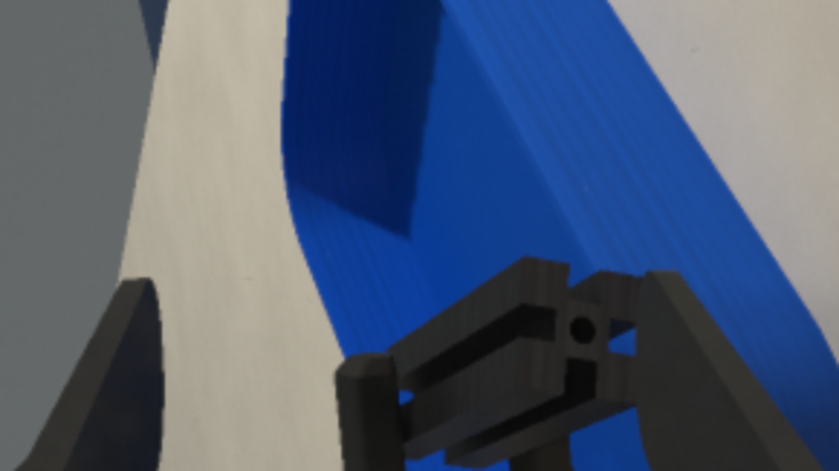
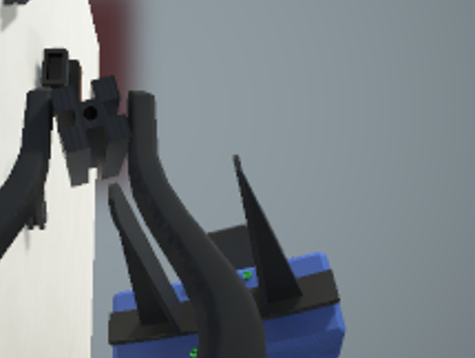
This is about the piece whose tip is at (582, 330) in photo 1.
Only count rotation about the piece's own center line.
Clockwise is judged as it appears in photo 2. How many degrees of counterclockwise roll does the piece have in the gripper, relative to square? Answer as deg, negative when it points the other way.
16
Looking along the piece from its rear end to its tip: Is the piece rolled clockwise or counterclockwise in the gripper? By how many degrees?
Counterclockwise, 16°
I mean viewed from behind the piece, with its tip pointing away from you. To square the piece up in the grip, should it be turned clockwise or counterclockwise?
Clockwise
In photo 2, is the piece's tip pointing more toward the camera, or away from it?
Away
